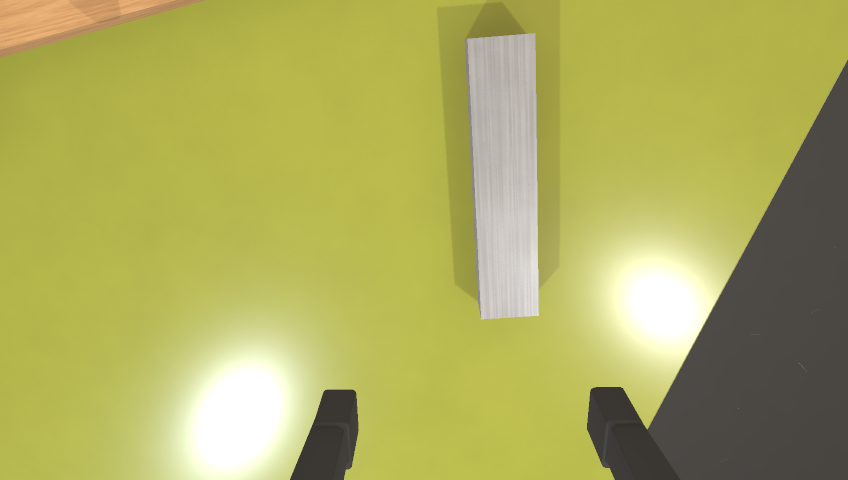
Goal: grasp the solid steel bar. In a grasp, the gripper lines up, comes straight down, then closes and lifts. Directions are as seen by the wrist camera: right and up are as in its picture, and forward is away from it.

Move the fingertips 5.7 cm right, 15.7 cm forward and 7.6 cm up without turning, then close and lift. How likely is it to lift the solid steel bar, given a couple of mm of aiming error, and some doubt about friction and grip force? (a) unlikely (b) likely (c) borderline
a

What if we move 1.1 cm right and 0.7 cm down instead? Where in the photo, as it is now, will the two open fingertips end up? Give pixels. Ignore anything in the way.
(399, 438) and (629, 436)

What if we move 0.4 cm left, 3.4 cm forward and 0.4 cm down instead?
(357, 390) and (544, 389)

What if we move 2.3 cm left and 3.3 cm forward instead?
(299, 379) and (486, 377)

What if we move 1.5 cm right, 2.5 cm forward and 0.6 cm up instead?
(415, 367) and (611, 365)

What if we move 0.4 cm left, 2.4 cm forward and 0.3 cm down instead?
(354, 396) and (551, 395)
